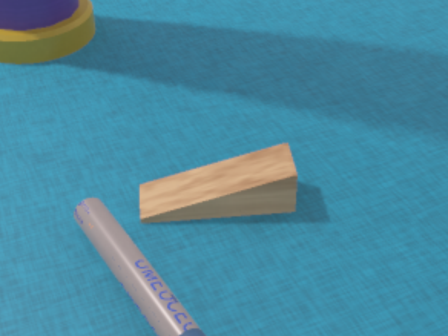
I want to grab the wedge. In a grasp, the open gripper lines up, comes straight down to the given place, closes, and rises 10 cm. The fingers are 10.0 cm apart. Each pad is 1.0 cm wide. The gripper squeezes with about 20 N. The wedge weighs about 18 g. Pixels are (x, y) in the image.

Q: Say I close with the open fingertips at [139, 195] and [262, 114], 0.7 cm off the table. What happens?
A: It slips out of the fingers as they lift.
